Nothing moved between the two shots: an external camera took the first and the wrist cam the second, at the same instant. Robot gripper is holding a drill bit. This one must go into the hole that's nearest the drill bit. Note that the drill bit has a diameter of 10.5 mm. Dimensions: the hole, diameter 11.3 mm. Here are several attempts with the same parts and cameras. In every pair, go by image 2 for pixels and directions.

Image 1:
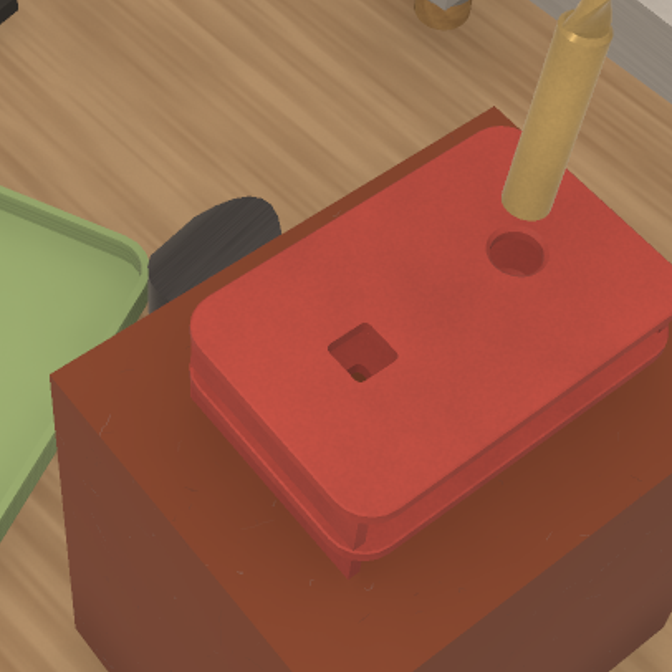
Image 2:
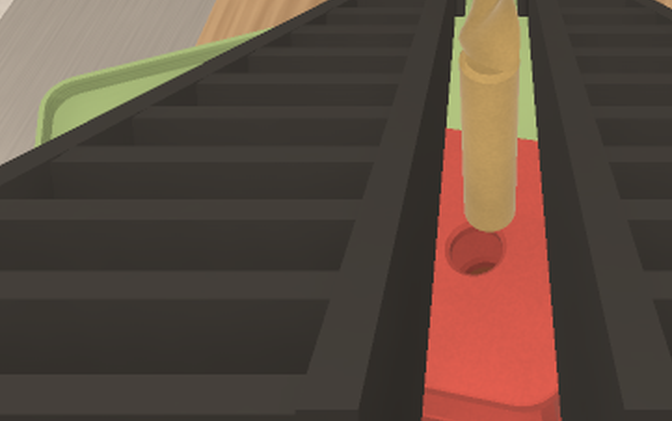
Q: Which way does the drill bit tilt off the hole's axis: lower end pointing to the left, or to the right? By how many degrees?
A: 6° left
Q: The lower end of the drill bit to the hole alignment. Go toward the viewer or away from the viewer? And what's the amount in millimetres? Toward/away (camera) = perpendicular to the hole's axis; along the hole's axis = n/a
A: 1.7 mm toward
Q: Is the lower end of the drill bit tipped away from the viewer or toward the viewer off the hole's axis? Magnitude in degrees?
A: 2° away
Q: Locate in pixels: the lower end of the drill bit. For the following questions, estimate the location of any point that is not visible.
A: (489, 211)

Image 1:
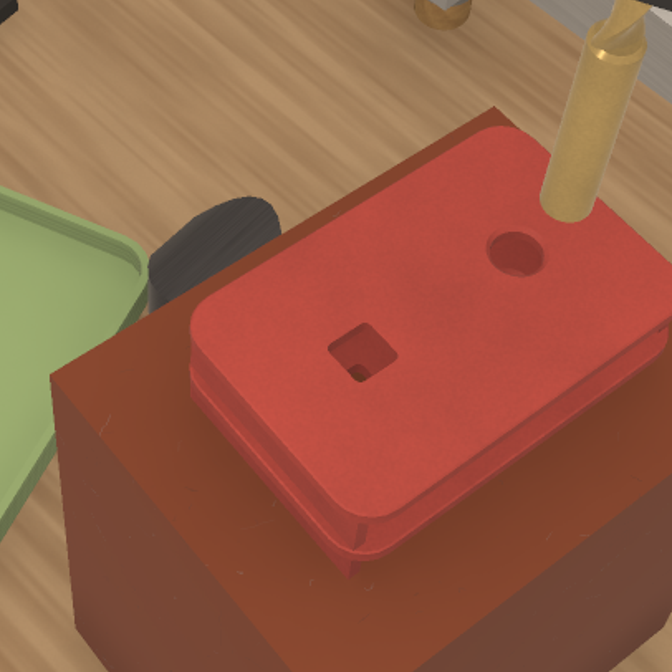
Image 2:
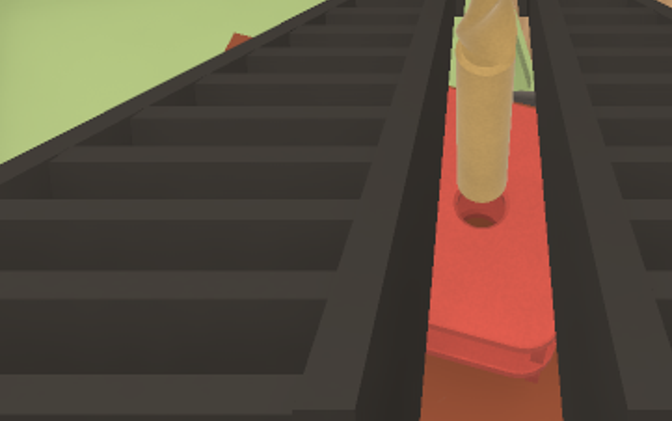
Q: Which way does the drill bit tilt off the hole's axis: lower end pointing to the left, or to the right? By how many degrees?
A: 2° right
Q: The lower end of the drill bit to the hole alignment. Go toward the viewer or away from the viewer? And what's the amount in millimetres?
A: 7.6 mm away
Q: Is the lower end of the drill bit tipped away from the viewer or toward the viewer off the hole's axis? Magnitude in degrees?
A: 2° away
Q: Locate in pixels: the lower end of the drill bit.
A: (481, 181)
